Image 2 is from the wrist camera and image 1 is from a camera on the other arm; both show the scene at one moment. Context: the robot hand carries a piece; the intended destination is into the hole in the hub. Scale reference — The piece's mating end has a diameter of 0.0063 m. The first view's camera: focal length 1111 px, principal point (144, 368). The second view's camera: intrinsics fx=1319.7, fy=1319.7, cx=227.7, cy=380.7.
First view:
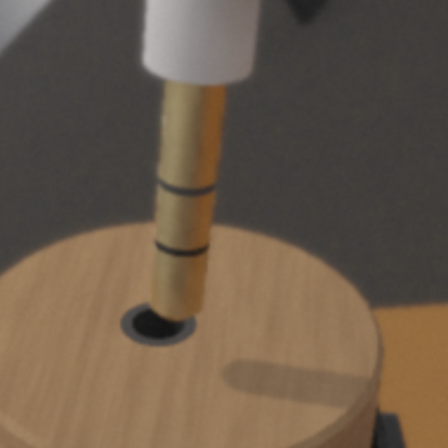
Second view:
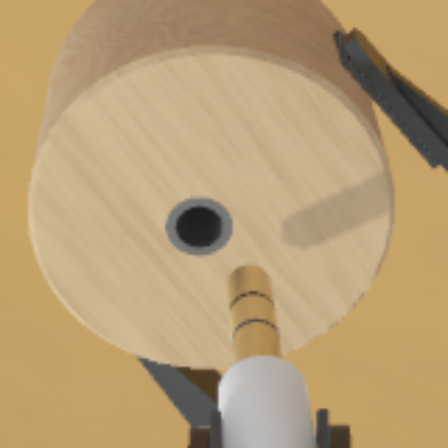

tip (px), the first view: (175, 310)
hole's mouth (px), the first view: (158, 323)
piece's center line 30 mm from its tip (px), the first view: (197, 64)
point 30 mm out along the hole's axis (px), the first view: (158, 106)
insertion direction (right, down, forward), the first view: [0.01, 0.78, 0.62]
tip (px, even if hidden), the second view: (248, 281)
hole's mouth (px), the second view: (199, 226)
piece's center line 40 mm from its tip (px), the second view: (268, 439)
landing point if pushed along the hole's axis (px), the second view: (246, 253)
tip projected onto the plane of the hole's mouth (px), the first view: (175, 362)

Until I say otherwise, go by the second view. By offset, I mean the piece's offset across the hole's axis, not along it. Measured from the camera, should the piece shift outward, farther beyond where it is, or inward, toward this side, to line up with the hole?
Inward

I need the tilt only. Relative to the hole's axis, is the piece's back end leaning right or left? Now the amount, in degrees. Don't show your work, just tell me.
right, 1°

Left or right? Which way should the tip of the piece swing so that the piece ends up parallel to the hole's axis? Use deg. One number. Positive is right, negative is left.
1

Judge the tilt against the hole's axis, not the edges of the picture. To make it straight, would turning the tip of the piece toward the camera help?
Yes

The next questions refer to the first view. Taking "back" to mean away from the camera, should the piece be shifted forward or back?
back

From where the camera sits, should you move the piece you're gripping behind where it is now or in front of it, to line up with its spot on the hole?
Behind

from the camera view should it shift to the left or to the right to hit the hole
to the left
